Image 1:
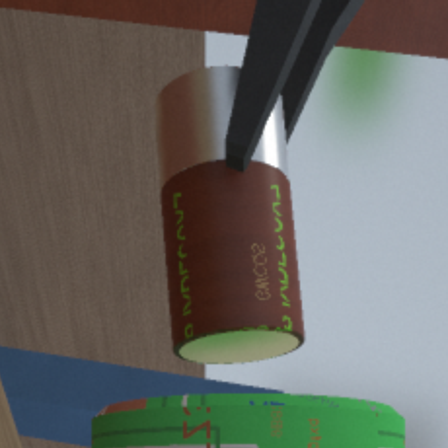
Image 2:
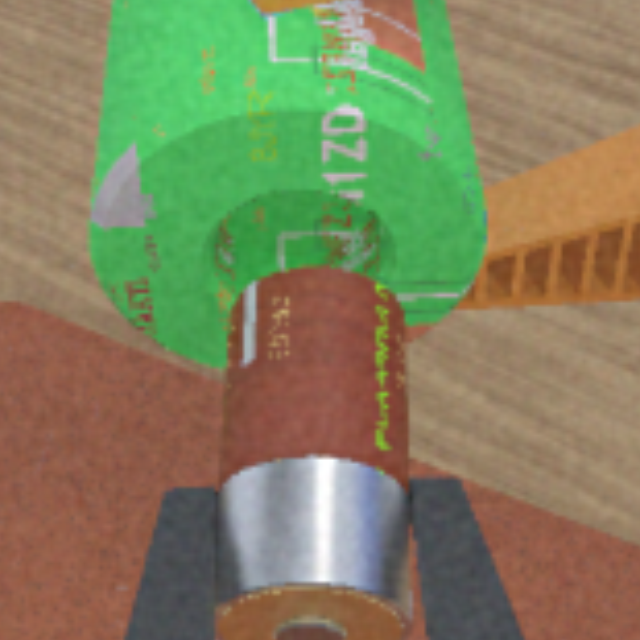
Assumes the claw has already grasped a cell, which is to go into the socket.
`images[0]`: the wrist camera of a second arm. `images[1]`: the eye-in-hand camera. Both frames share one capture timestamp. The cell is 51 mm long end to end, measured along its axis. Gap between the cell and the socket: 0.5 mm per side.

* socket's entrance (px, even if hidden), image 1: (239, 412)
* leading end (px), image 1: (239, 348)
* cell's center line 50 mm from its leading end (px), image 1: (217, 107)
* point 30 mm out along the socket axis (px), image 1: (239, 262)
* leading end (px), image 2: (317, 321)
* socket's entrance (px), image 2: (298, 262)
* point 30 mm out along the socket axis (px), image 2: (306, 415)
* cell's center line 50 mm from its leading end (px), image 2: (310, 630)
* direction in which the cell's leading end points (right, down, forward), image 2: [0.04, -0.78, 0.63]
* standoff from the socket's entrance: 12.3 mm
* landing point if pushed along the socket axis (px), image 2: (313, 262)
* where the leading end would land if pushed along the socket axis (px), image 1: (239, 410)

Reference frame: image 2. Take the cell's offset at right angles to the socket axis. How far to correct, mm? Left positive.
2.3 mm

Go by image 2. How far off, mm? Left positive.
-2.3 mm

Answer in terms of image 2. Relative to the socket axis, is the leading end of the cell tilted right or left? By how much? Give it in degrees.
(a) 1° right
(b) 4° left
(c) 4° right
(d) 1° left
c

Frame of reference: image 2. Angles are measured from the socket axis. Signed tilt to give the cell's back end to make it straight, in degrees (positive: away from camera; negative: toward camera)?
-5°

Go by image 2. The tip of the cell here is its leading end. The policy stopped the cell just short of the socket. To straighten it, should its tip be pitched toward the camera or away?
Its tip should be pitched away from the camera.
